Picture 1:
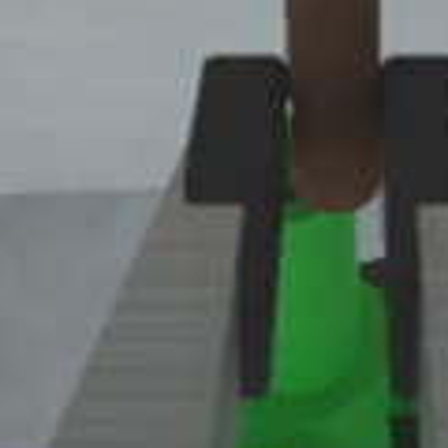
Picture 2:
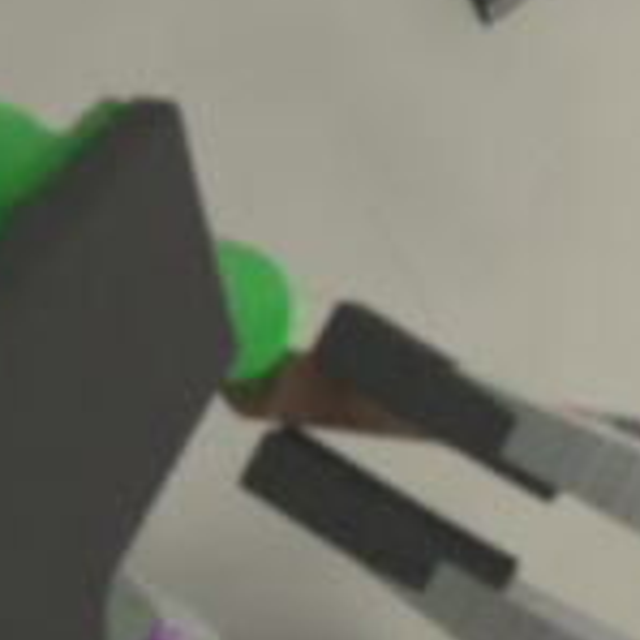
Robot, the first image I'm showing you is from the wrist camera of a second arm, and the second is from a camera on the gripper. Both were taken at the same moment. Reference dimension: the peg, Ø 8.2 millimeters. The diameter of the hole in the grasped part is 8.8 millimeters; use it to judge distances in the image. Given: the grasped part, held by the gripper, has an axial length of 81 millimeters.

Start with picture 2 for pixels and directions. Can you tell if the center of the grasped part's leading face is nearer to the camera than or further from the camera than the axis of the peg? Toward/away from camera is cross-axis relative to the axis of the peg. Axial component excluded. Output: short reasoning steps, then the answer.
Picture 2: leading end at (234, 312), peg at (249, 378)
Picture 1: leading end at (284, 166), peg at (337, 184)
Let g be the gap along the axis, d the offset away from picture 2's camera, and s the offset downward in picture 2
s ≈ -6.1 mm
In picture 2 it looks 2.4 mm out along the axis: 0.47 g + 0.88 d + 0.04 s = 2.4
In picture 1 it looks -1.8 mm out along the axis: 0.68 g - 0.68 d + 0.28 s = -1.8
Solving: g = 1.9 mm, d = 2.0 mm
Answer: further
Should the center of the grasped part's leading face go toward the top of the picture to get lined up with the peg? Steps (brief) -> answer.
Leading end at (234, 312), peg at (249, 378)
Gap along the axis ≈ 1.8 mm
Pushed straight on, it lands at (243, 314)
Its miss has a component of 60.8 px toward the top of the picture
Scale that way ≈ 9.97 px/mm
Offset = 60.8 / 9.97 = 6.1 mm
Answer: no
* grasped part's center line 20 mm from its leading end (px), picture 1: (293, 306)
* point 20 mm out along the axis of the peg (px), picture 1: (340, 330)
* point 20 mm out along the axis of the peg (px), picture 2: (145, 356)
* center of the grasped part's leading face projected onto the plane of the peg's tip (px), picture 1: (283, 152)
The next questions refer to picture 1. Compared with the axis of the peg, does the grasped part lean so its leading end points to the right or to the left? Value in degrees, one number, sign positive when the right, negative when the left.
0
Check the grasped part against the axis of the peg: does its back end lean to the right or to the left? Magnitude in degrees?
0 degrees
